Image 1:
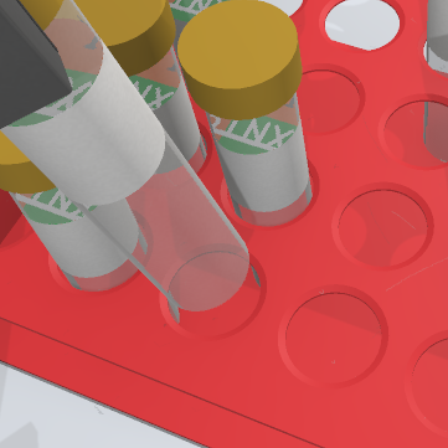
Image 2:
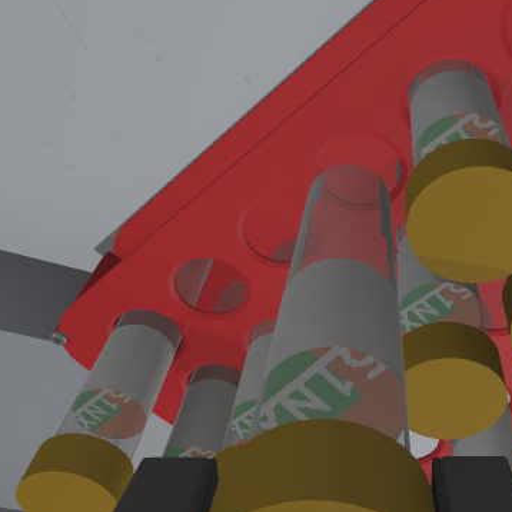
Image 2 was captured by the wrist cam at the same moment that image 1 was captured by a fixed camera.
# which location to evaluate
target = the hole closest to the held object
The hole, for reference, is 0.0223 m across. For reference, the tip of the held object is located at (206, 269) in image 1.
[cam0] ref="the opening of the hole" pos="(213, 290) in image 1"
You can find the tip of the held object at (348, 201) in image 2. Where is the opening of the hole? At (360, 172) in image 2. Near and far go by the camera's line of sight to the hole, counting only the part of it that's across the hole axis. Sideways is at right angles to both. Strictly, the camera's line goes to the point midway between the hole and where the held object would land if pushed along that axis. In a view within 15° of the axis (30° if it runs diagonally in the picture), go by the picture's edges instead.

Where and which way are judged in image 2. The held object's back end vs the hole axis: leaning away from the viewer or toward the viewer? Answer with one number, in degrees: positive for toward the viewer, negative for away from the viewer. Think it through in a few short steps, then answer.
If it were straight, the held object would be seen about 33° from end-on
It's seen about 23° from end-on
Its back end leans 33 - 23 = 10° toward the viewer, so its tip points away from the viewer
Answer: 10
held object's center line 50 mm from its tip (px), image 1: (108, 153)
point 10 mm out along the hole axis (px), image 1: (205, 271)
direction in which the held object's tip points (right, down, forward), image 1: [0.18, 0.54, 0.82]
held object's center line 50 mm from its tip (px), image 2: (340, 311)
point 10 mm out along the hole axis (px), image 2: (358, 191)
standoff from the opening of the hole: 14.5 mm
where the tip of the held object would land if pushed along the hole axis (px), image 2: (352, 172)
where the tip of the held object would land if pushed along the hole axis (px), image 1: (217, 297)
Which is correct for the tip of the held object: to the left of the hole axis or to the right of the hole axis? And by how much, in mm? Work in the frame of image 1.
right, 0.2 mm
